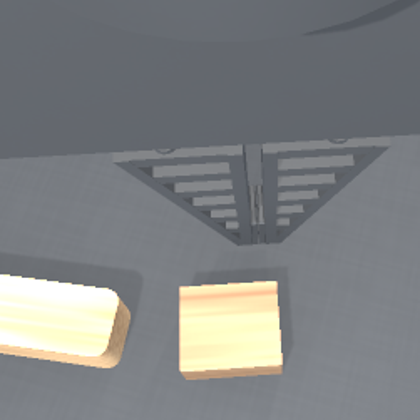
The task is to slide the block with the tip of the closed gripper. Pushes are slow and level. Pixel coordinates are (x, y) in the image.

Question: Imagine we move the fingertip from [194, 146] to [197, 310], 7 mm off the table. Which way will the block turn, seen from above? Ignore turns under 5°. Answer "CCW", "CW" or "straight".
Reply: CCW
